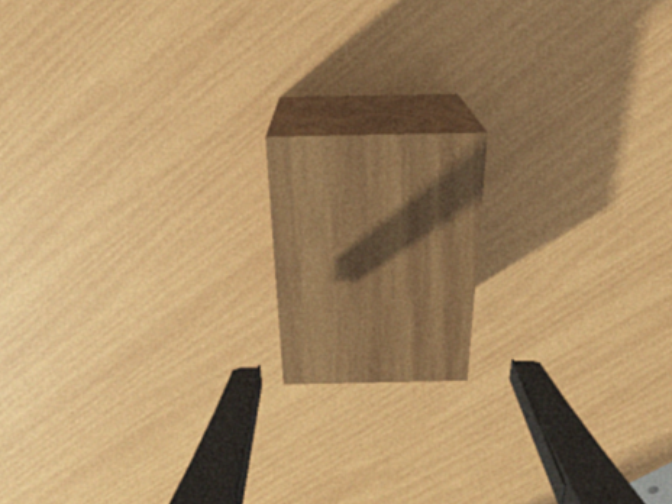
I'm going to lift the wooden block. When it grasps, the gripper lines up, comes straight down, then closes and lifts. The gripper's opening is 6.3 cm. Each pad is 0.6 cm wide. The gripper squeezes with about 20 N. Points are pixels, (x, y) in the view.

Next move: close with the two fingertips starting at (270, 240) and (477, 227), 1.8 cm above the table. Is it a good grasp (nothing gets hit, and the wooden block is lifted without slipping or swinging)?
Yes
